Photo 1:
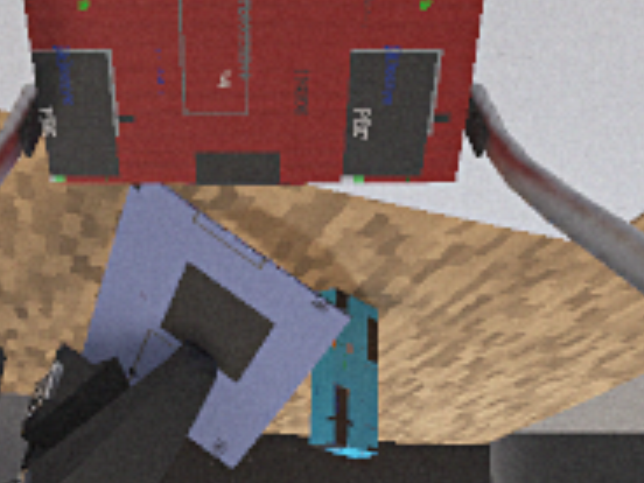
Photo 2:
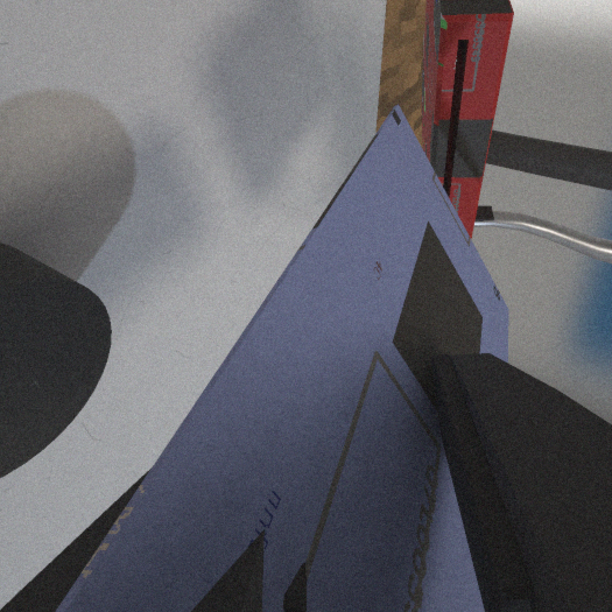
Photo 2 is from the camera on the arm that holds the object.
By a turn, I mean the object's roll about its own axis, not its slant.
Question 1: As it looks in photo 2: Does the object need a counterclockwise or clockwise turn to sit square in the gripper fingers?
clockwise
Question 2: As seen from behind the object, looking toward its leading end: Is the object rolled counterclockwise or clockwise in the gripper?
counterclockwise
